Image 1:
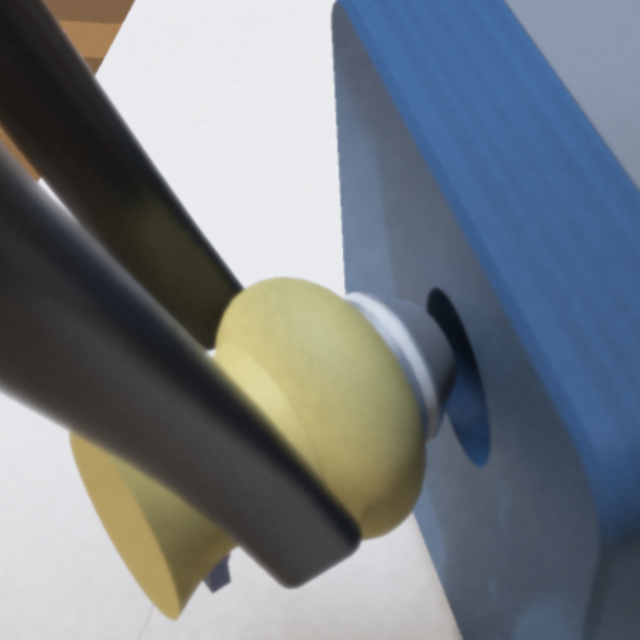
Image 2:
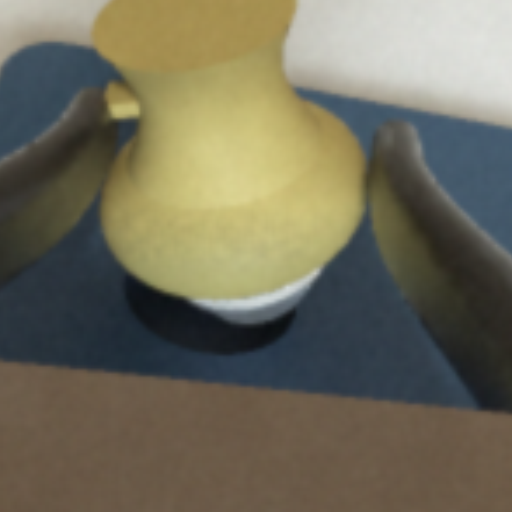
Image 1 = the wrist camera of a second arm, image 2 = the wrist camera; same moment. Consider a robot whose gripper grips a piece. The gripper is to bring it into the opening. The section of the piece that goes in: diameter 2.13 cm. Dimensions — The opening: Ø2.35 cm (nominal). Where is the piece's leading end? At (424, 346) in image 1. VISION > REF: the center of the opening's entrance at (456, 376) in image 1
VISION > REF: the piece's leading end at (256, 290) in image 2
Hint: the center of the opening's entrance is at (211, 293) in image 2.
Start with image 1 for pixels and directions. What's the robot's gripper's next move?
Swing the piece's rear end 14.1° toward the top of the picture and 13.9° to the far side, pivoting on its tip. Shift the piece 5 mm toward the bottom of the picture and 3 mm to the near side. Then guide it straight in.
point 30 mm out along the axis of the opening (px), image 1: (223, 439)
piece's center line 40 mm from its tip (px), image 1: (150, 506)
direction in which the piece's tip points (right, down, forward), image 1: [0.77, -0.39, 0.49]
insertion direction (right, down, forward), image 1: [0.94, -0.22, 0.25]
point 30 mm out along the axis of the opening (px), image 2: (249, 111)
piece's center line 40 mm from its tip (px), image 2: (200, 38)
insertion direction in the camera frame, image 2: [-0.20, 0.82, 0.53]
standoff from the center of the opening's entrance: 2 mm
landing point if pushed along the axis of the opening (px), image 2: (253, 302)
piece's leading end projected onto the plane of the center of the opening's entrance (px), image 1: (441, 342)
